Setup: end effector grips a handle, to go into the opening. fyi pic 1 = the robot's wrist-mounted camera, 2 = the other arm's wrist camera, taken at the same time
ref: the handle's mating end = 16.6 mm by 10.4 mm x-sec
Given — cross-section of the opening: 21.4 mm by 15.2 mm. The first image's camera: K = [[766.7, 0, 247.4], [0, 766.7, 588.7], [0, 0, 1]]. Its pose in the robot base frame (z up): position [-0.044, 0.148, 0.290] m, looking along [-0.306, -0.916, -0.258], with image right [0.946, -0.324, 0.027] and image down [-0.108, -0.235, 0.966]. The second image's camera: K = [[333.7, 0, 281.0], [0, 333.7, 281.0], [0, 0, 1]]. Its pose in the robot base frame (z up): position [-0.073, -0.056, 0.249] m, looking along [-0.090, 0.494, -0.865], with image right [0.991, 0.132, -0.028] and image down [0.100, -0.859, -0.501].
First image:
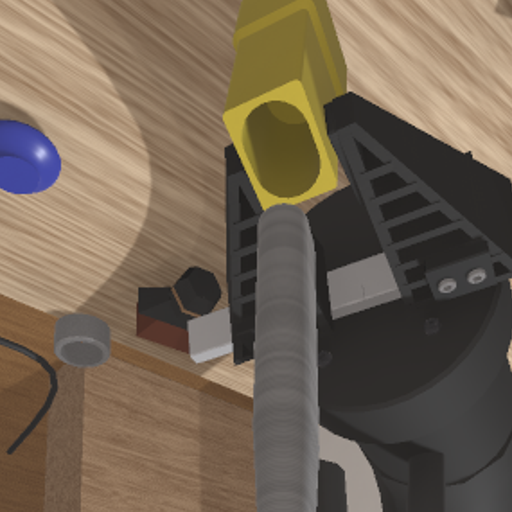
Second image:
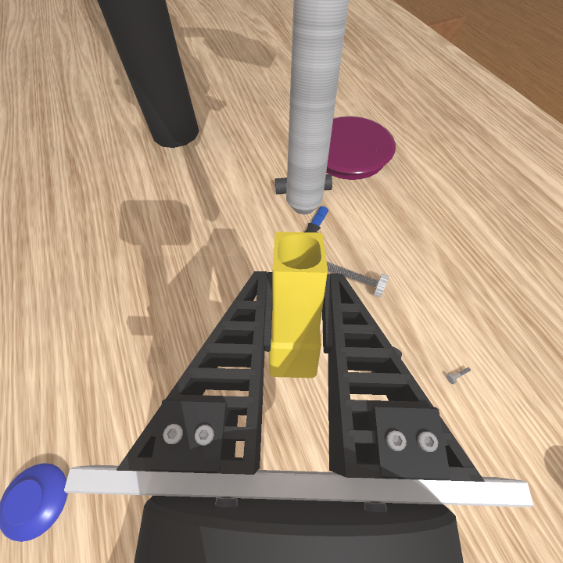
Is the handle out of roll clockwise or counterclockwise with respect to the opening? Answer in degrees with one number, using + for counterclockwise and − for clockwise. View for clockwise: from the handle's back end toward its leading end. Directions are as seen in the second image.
-8

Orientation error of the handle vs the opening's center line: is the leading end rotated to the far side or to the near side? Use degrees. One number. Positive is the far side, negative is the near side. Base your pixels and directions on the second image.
8

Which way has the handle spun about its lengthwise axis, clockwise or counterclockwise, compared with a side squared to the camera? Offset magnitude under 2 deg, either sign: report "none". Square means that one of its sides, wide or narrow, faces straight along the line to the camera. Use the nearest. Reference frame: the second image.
clockwise

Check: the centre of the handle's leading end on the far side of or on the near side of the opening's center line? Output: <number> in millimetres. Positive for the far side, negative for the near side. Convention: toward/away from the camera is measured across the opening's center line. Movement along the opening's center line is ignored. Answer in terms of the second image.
-5.4

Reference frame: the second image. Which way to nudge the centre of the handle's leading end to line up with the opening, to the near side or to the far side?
far side
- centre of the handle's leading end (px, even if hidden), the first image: (286, 225)
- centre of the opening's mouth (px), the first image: (281, 151)
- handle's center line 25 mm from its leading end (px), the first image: (286, 311)
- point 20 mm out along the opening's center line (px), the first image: (275, 201)
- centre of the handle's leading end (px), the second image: (304, 204)
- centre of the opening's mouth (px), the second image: (299, 250)
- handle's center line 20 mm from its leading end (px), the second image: (310, 139)
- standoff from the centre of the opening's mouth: 20.7 mm
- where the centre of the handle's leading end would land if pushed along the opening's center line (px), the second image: (300, 259)
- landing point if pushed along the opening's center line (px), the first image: (292, 174)

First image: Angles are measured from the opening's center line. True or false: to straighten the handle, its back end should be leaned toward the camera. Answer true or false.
true

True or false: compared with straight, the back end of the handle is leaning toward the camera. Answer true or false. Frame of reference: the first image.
false
